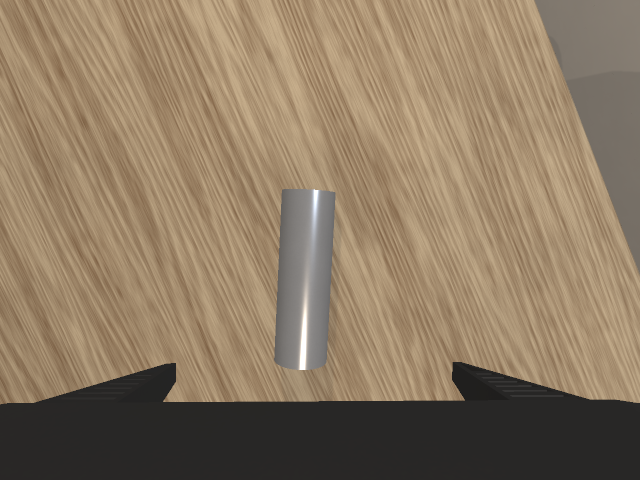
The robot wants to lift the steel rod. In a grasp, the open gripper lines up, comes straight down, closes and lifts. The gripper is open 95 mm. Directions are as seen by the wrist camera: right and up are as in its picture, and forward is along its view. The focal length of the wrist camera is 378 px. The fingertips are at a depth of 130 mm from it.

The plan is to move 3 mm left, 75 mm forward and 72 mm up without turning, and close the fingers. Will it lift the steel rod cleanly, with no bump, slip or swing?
No.

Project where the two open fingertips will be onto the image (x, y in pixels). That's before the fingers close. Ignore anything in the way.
(223, 191) and (398, 191)

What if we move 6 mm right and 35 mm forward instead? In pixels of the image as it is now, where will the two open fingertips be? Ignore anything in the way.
(220, 344) and (437, 343)

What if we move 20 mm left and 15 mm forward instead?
(139, 358) and (387, 357)

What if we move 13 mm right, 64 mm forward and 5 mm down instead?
(248, 337) and (433, 337)
